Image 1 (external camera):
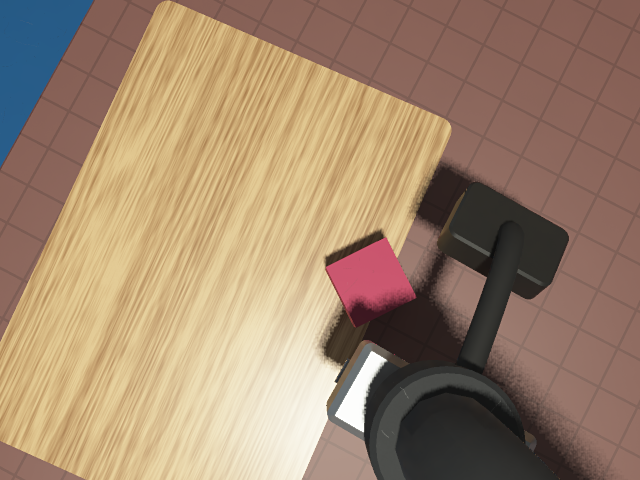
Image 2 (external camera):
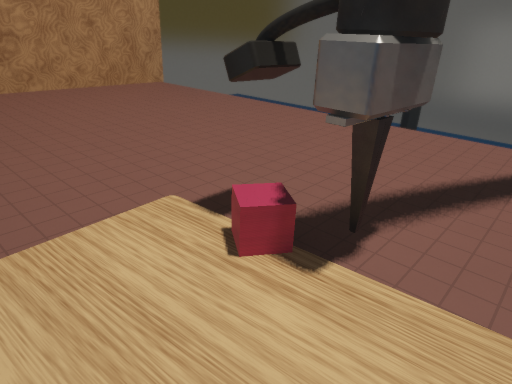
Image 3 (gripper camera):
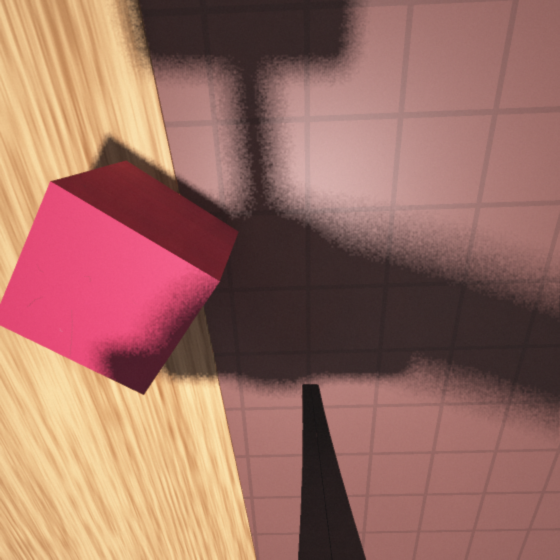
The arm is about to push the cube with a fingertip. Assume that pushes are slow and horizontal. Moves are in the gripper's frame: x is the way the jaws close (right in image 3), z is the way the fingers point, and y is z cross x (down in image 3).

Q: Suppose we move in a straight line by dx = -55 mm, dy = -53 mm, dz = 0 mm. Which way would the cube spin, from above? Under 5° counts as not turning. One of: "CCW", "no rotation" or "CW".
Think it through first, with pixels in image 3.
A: The push goes from (310, 388) to (164, 271).
In image 3, it goes mostly left.
The center of mass is at (134, 269). Projected to the push's height, it's at (146, 257).
The push's line passes through the center of mass.
Pushing left, through the center of mass, slides it with almost no turn.
Answer: no rotation
